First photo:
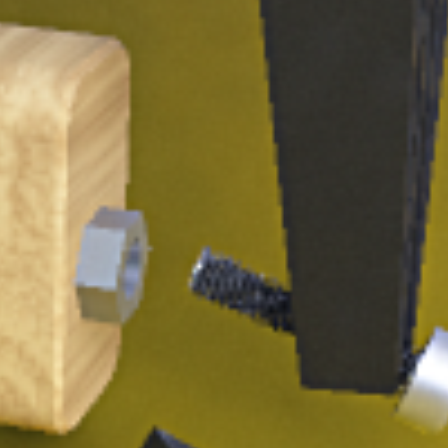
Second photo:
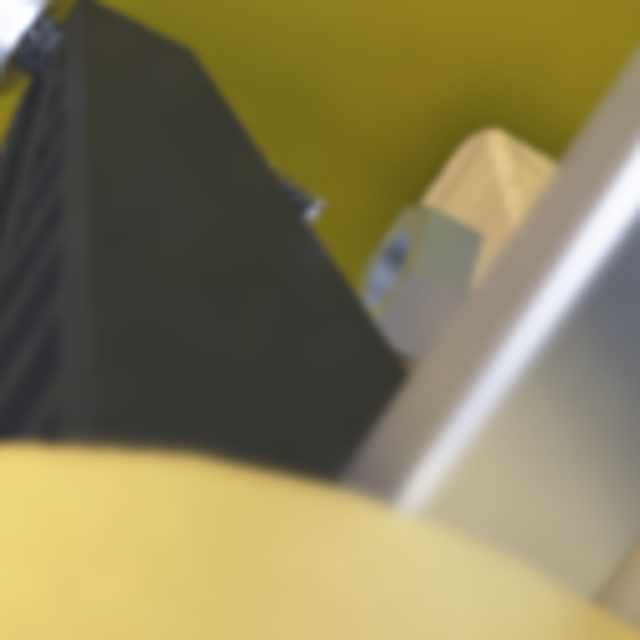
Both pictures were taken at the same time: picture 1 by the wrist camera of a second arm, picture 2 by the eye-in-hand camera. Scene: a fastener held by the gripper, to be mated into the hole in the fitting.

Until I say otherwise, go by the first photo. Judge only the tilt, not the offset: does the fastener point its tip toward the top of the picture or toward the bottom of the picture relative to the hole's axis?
Up

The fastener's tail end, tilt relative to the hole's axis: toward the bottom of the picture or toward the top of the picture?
Down

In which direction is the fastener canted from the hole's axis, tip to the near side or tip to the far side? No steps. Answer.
Near side
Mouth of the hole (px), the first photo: [132, 269]
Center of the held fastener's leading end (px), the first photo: [197, 269]
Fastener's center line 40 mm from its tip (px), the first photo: [432, 380]
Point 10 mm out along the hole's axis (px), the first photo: [194, 278]
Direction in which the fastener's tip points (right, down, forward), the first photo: [-0.90, -0.43, 0.05]
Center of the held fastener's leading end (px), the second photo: [306, 230]
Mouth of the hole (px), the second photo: [387, 268]
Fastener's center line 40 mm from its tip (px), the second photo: [14, 26]
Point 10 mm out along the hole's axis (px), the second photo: [309, 225]
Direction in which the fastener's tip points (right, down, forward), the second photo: [0.81, 0.55, -0.23]
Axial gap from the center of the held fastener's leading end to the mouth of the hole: 10.3 mm
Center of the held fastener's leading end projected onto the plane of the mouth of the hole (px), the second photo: [388, 275]
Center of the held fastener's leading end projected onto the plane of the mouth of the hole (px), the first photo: [133, 259]

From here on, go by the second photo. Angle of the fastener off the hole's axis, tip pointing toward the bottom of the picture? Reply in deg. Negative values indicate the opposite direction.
+6
